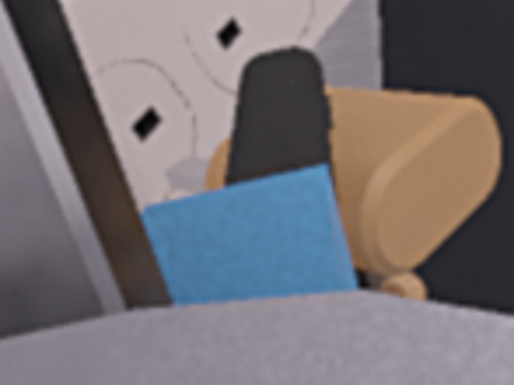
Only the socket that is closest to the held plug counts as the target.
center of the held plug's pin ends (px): (217, 146)
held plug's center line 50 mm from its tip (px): (400, 177)
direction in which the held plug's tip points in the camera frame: [-0.75, -0.08, 0.66]
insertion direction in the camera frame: [-0.75, -0.12, 0.64]
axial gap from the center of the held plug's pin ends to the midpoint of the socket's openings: 31.1 mm
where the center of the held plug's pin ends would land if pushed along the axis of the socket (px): (132, 127)
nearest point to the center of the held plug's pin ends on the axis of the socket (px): (200, 179)
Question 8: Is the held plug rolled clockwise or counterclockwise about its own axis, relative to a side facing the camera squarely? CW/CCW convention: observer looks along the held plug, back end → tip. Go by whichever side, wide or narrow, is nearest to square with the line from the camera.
counterclockwise
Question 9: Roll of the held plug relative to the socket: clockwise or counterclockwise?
clockwise
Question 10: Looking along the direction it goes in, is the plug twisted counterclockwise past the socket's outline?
No.
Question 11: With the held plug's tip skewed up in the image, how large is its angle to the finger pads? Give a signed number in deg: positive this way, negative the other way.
-2.3
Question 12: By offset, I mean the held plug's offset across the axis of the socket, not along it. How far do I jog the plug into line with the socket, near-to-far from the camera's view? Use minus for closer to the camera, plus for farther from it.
-2.0 mm
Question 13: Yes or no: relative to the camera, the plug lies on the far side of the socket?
Yes
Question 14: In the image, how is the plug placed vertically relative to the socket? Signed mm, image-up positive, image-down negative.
+7.7 mm
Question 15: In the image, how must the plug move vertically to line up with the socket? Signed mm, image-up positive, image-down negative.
-7.7 mm
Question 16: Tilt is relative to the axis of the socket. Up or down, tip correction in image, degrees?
Up 1.8°
